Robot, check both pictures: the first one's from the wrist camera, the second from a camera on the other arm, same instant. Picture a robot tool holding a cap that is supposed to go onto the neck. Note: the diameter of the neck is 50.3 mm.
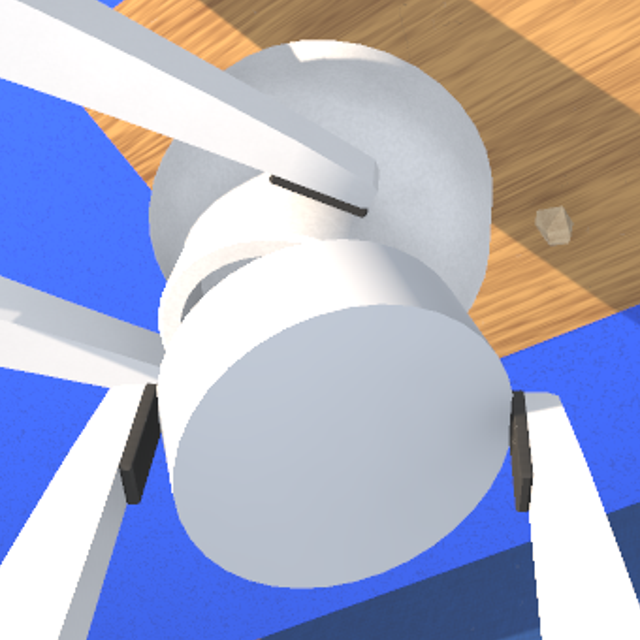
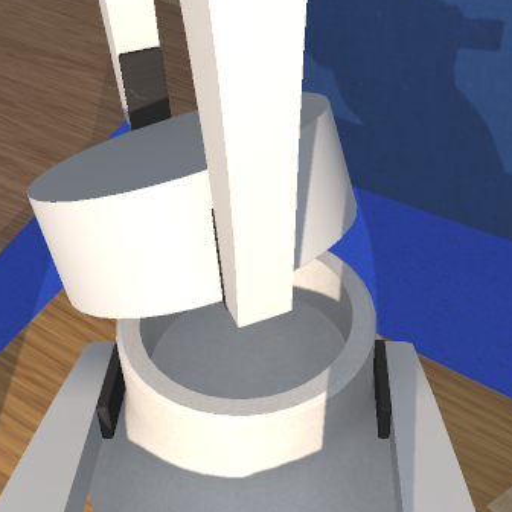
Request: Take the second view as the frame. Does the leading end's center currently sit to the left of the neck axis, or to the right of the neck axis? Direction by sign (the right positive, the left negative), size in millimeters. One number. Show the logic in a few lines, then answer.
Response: Leading end at (214, 244), neck at (246, 312)
Gap along the axis ≈ 12.0 mm
Pushed straight on, it lands at (218, 289)
Its miss has a component of 26.4 px to the left
Scale that way ≈ 5.09 px/mm
Offset = 26.4 / 5.09 = 5.2 mm
So: -5.2

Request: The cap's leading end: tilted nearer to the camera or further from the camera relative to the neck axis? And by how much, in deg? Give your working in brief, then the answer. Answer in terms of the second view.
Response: If it were straight, the cap would be seen about 49° from end-on
It's seen about 71° from end-on
Its tail end leans 71 - 49 = 22° further from the camera, so its leading end points nearer to the camera
So: nearer, 22 deg

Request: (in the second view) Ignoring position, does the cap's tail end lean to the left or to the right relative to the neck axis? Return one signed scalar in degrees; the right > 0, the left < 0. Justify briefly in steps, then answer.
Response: Leading end at (214, 244)
20 mm back along its center line: (182, 146)
If it were straight, that would be at (206, 159)
The difference has a component of 24.1 px to the left
At about 5.61 px/mm, that's 24.1 / 5.61 = 4.3 mm
Its tail end leans asin(4.3 / 20) = 12° that way, so its leading end points to the right
So: -12

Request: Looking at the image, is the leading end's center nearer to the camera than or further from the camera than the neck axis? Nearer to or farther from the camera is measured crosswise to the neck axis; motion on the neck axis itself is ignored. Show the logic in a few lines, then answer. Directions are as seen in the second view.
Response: The second view: leading end at (214, 244), neck at (246, 312)
The first view: leading end at (319, 379), neck at (287, 343)
Let g be the gap along the axis, d the offset away from the second view's camera, and s the offset to the right in the second view
s ≈ -5.2 mm
In the second view it looks 13.4 mm out along the axis: 0.69 g + 0.72 d + 0.02 s = 13.4
In the first view it looks 7.3 mm across the axis (right is positive): 1.0 d - 0.01 s = 7.3
Solving: g = 12.0 mm, d = 7.2 mm
So: further
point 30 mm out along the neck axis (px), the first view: (251, 463)
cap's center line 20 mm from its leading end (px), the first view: (350, 451)
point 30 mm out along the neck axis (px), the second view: (238, 191)
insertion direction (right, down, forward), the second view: [0.00, 0.78, 0.62]
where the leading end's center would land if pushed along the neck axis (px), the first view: (330, 335)

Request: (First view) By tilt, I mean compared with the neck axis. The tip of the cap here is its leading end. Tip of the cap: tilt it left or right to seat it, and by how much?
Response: Right by 22°

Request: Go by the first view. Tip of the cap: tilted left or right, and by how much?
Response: Left by 22°

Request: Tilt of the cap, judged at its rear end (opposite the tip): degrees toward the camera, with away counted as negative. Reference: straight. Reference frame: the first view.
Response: 13°

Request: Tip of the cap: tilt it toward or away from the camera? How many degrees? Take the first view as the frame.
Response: Toward, 13°
